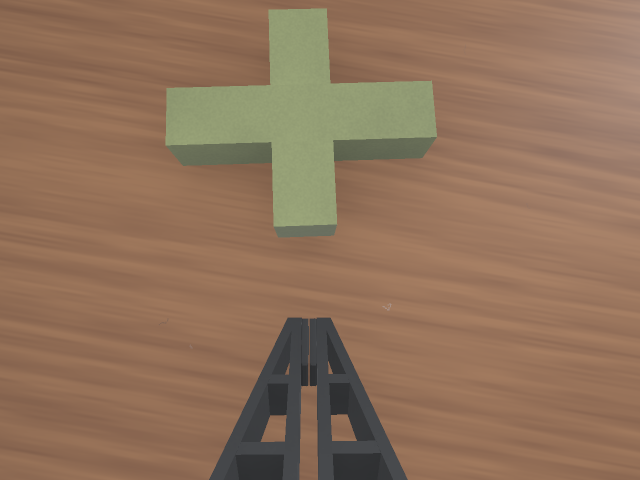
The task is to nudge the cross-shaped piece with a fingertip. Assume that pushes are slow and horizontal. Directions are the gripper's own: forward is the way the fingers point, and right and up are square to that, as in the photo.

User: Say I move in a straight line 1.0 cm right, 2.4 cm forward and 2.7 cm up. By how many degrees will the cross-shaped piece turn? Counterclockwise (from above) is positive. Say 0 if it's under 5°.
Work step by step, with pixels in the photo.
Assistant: The push goes from (309, 328) to (345, 195).
In the photo, it goes mostly up.
The center of mass is at (302, 125). Projected to the push's height, it's at (301, 119).
The push's line passes right of the center of mass.
Pushing up, right of the center of mass, turns it counterclockwise.
Answer: 8

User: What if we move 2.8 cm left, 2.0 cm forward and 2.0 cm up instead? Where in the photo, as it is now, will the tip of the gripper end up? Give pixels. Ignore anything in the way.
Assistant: (207, 225)

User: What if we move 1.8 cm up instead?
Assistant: (308, 272)
